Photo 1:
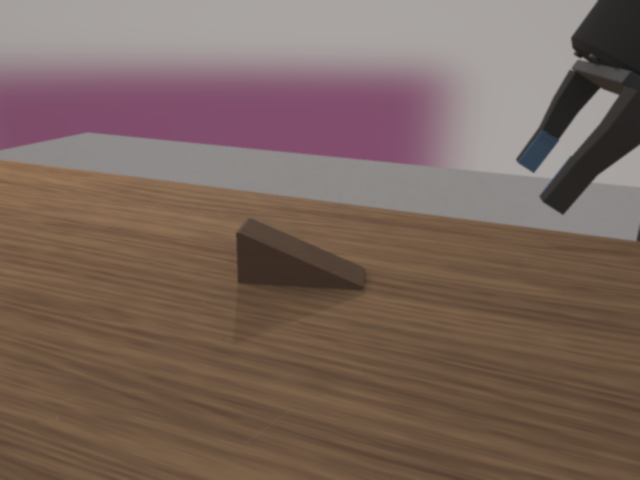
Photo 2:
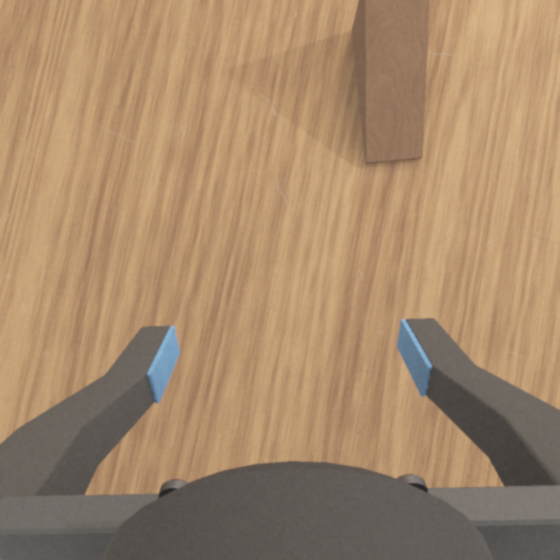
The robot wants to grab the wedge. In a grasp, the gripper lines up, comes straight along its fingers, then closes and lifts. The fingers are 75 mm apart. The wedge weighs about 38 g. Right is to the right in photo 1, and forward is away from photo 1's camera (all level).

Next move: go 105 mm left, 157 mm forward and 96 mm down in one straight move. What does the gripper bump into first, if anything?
The wedge
